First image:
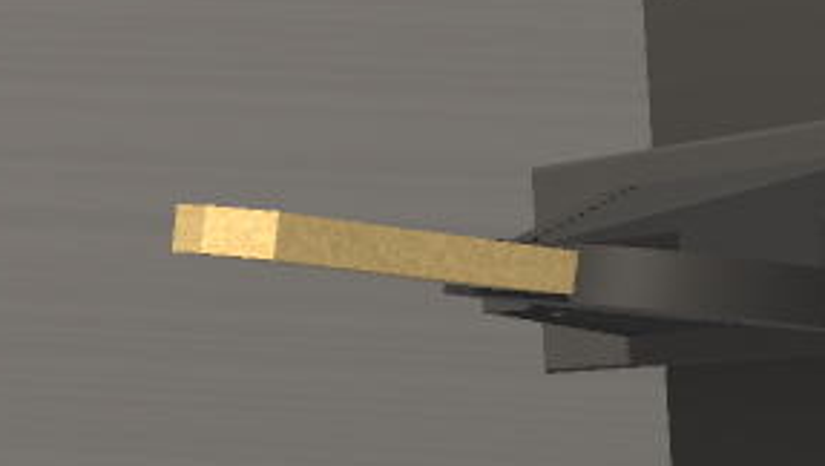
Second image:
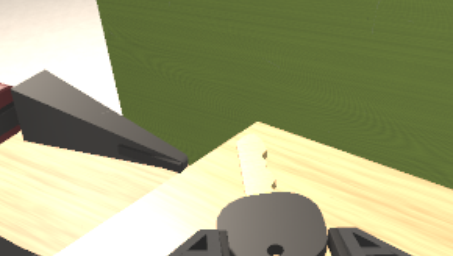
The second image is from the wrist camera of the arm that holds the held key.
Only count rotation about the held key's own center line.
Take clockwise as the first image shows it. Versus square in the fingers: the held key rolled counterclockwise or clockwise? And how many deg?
Clockwise, 8°
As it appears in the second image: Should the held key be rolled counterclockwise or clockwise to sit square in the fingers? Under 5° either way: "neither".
Clockwise
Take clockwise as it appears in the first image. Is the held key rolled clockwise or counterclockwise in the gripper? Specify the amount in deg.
Clockwise, 8°
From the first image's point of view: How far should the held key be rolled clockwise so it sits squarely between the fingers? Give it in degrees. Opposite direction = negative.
-8
